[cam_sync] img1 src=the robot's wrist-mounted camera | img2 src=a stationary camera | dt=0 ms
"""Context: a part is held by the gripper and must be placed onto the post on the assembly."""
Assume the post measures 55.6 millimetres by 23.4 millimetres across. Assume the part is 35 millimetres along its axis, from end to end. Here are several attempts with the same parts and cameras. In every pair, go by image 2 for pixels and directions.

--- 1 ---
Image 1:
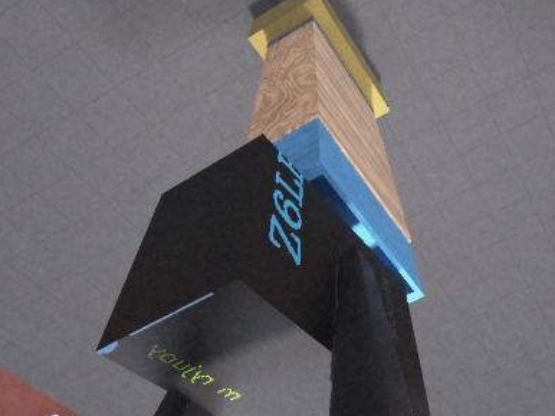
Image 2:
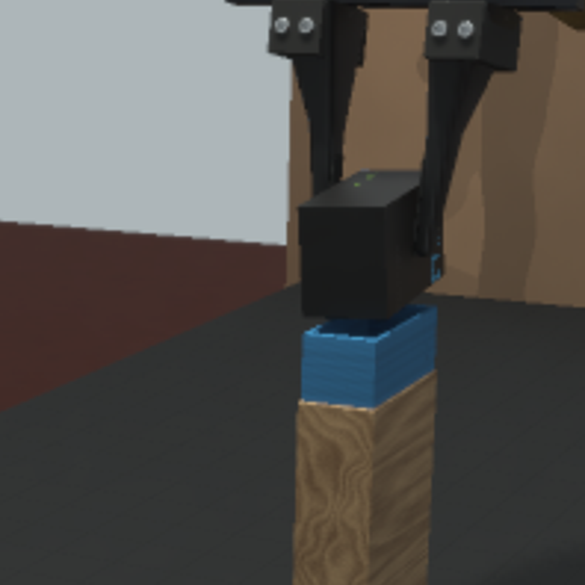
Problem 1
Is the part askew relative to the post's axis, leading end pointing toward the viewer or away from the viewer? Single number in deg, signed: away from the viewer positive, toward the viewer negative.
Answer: 2

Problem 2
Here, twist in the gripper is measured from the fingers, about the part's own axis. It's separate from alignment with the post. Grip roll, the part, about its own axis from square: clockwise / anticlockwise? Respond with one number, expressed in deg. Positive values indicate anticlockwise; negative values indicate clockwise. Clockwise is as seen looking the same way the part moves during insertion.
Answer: 3

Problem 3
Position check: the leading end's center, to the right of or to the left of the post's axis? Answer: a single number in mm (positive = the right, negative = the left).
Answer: 1

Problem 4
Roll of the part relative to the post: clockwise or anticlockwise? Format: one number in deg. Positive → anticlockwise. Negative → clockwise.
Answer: 2

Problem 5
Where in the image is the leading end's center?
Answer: x=375, y=296

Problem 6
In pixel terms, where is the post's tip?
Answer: x=371, y=319

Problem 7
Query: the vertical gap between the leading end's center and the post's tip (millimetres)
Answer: 4

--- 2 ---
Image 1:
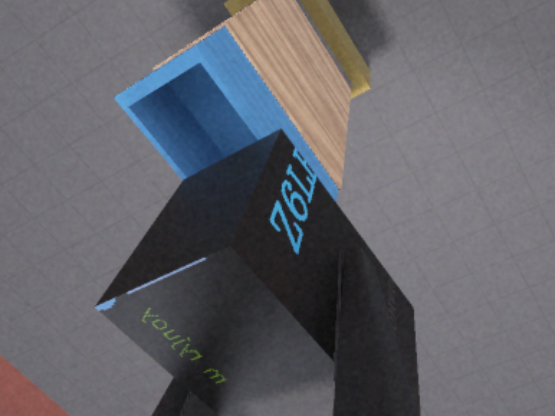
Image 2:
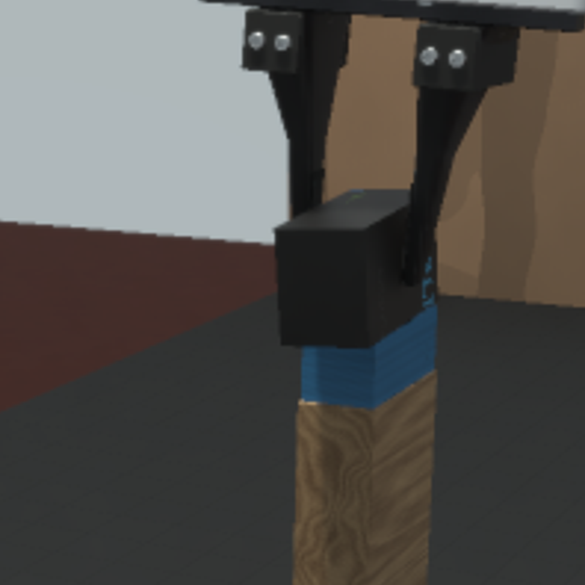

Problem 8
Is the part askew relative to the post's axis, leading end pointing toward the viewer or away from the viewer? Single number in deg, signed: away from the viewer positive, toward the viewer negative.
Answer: 1

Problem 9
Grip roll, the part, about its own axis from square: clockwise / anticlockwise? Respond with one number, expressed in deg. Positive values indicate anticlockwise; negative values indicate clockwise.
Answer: 0

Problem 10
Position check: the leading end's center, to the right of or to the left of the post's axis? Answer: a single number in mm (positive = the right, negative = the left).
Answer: -3

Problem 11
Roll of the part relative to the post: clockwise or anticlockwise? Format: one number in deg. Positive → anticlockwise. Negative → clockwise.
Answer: 0

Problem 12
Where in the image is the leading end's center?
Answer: x=361, y=323

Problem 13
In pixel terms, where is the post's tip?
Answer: x=371, y=319

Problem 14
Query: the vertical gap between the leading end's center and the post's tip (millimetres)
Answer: 4

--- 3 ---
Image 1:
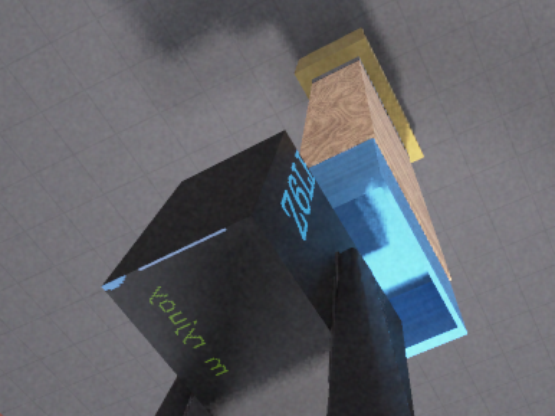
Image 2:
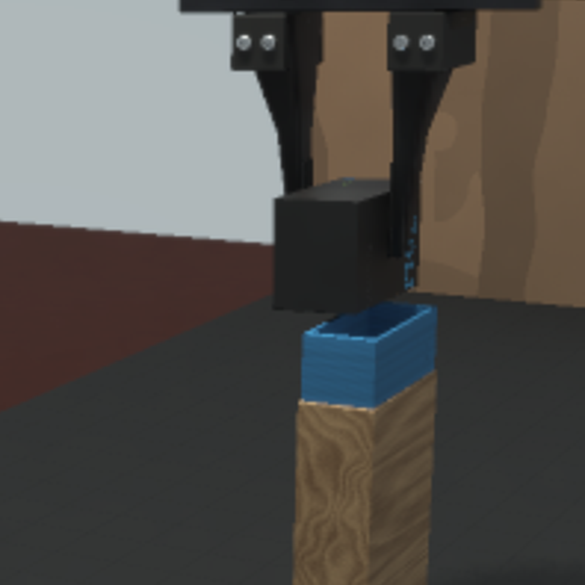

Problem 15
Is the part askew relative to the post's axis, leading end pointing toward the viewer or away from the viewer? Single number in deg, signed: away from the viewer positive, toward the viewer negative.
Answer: -2

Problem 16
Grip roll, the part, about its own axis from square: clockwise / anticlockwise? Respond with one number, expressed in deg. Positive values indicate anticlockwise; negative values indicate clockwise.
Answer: -3

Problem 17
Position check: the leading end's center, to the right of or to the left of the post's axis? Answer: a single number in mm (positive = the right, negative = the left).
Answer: -8

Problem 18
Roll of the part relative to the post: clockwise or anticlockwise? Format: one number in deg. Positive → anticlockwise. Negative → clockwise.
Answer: 1

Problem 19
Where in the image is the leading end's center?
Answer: x=347, y=297

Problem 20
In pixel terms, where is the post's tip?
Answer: x=371, y=319

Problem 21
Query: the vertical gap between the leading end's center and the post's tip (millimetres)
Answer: 2

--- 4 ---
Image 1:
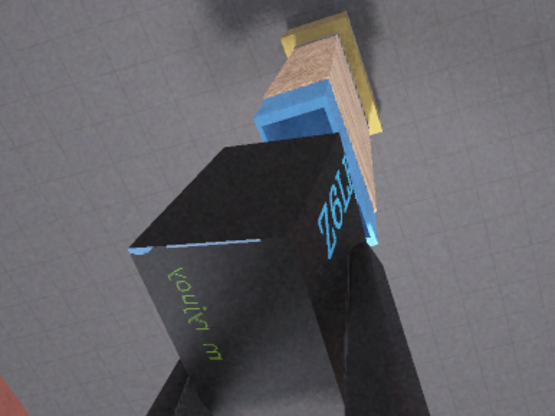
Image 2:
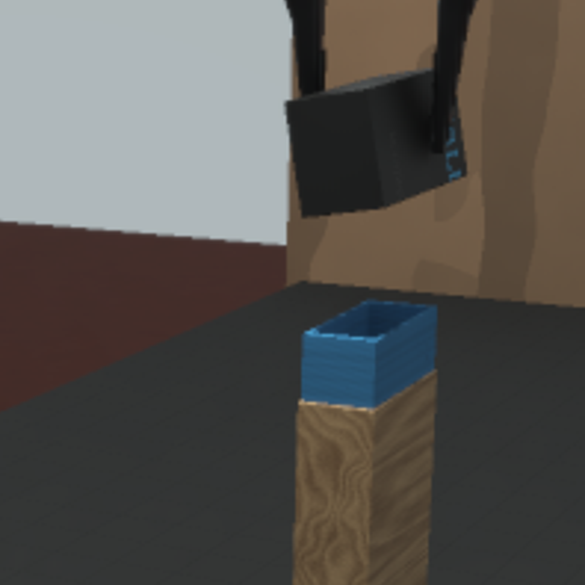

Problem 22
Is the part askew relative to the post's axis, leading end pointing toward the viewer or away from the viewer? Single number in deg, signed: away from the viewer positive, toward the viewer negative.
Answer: -3

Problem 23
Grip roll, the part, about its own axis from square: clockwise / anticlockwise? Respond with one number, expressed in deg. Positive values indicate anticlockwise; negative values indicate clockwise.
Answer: -19

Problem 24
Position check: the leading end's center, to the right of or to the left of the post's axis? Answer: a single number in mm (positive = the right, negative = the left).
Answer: 3

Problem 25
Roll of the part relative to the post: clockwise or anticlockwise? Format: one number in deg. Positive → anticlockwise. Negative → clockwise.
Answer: -5

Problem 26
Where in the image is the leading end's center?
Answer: x=386, y=196

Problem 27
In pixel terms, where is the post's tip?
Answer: x=371, y=319

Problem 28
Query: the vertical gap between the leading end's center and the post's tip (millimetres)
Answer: 38
